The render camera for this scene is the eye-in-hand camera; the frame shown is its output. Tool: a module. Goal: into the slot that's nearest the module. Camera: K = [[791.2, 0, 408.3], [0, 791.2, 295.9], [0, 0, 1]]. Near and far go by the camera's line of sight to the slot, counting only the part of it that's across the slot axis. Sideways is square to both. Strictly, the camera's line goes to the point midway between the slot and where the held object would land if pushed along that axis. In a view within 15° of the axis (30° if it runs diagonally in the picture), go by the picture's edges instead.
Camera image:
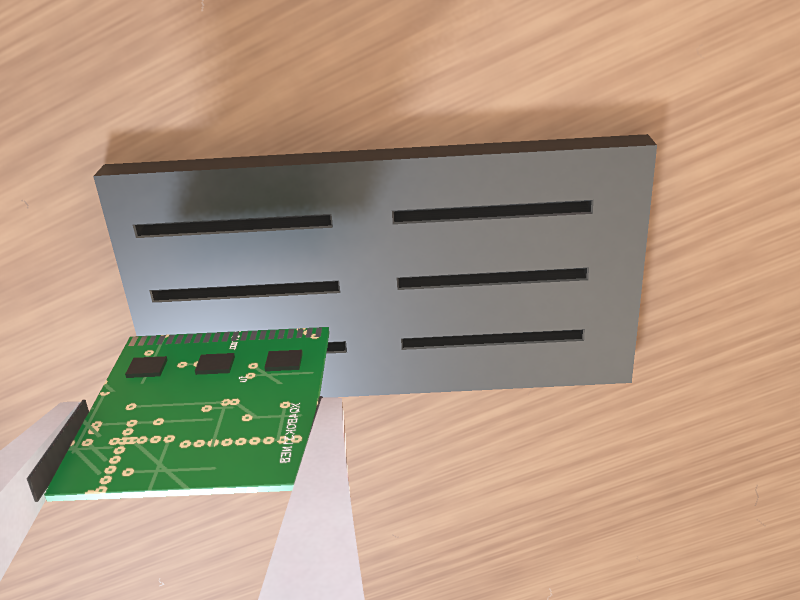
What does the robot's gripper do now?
It's lined up and straight, so slide it straight in.
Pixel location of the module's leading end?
(229, 334)
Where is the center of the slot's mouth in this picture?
(245, 291)
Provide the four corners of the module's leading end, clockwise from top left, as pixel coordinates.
(131, 335), (327, 326), (328, 332), (133, 342)
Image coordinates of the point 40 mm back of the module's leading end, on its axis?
(185, 460)
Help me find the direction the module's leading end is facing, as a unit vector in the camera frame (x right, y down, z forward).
[0.00, -0.51, 0.86]
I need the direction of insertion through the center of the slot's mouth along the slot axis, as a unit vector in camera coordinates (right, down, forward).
[-0.01, -0.50, 0.86]
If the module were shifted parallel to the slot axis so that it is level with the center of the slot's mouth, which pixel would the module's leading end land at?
(244, 291)
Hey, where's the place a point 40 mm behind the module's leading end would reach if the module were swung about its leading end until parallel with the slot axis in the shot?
(186, 459)
